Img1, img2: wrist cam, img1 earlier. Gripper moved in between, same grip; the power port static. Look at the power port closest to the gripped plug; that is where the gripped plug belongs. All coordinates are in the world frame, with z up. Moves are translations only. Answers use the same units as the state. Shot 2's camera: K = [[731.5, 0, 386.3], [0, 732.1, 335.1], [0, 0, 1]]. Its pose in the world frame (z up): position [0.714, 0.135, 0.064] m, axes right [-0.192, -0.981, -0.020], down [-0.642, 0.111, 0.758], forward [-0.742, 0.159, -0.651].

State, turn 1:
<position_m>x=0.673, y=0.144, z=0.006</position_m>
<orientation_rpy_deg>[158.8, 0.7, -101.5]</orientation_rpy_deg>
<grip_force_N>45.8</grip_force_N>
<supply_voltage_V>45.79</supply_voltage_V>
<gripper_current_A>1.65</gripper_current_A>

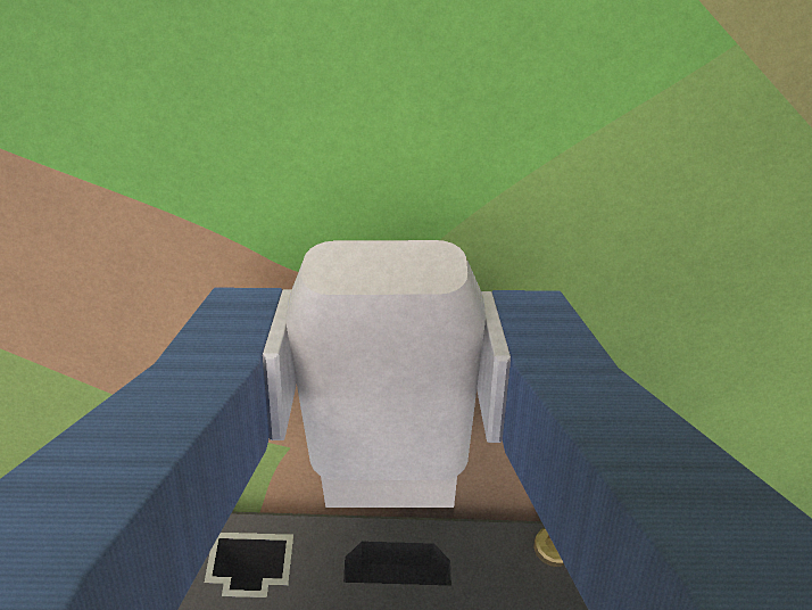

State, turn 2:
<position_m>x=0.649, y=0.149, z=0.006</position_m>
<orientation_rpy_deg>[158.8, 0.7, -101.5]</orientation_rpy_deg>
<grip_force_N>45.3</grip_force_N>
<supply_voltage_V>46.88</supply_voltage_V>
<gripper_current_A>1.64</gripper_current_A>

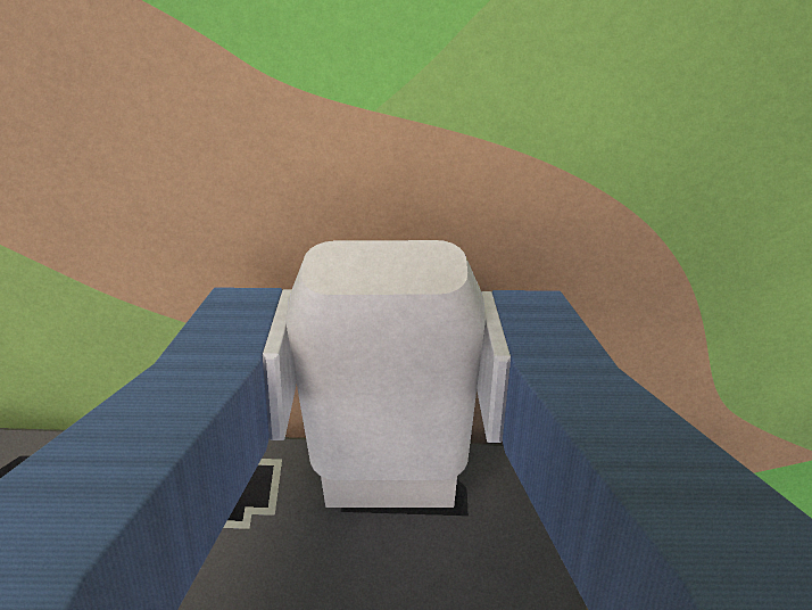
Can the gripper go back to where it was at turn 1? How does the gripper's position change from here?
x=0.024, y=-0.005, z=0.000
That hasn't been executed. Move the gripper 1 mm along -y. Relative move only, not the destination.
x=0.000, y=-0.001, z=0.000
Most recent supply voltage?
46.88 V
